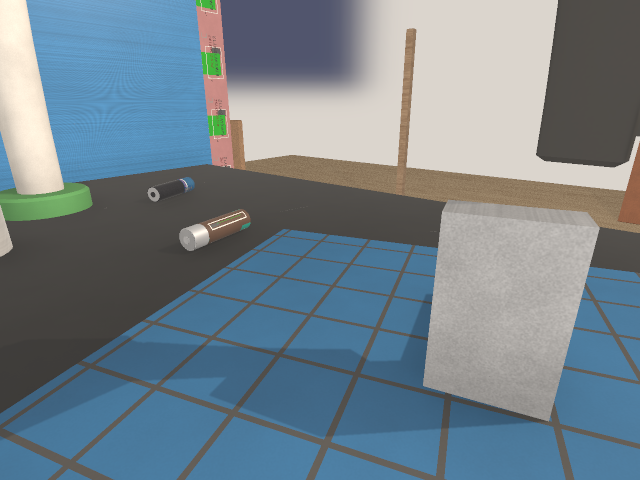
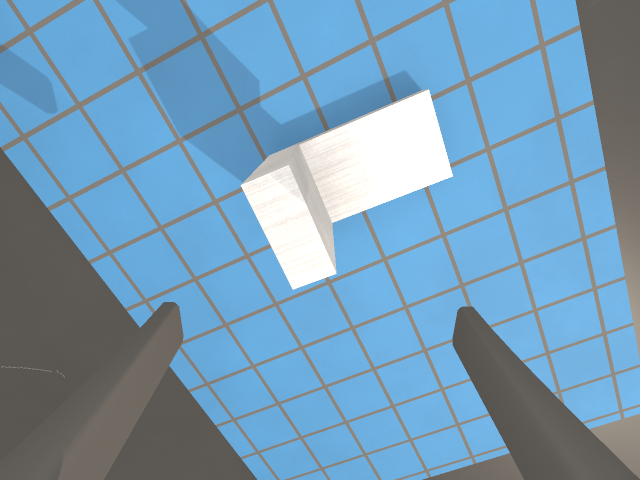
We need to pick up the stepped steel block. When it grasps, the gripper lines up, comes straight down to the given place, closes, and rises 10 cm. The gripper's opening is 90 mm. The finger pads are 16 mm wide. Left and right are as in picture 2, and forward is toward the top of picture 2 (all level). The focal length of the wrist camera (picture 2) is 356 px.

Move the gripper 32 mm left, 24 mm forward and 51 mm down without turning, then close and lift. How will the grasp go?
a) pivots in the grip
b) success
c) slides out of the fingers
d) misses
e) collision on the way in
b

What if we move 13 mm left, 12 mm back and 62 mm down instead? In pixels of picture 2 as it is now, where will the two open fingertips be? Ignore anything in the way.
(203, 270) and (382, 273)

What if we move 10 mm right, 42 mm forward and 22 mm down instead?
(218, 180) and (479, 184)

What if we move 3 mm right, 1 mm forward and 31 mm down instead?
(217, 276) and (436, 279)

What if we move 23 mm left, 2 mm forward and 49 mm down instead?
(169, 254) and (366, 257)

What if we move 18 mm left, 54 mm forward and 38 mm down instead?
(150, 140) and (390, 144)

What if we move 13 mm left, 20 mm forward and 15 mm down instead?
(152, 246) and (410, 250)

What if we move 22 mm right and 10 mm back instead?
(249, 346) and (515, 350)

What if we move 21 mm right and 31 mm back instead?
(252, 394) and (501, 397)
